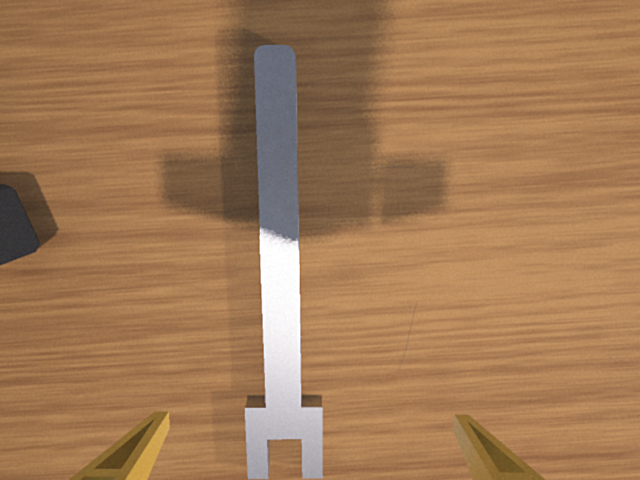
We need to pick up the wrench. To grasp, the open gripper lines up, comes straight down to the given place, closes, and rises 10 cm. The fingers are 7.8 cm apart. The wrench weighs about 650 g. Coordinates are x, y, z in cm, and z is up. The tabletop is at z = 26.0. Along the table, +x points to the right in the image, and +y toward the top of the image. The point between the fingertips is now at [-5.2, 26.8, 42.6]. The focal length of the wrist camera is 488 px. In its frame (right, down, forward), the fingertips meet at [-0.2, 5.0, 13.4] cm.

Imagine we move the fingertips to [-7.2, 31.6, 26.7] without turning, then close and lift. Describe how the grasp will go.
It swings in the fingers, since they grip too far from its center of mass.

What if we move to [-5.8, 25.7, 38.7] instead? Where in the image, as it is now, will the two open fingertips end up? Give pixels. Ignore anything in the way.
[185, 385] and [403, 387]
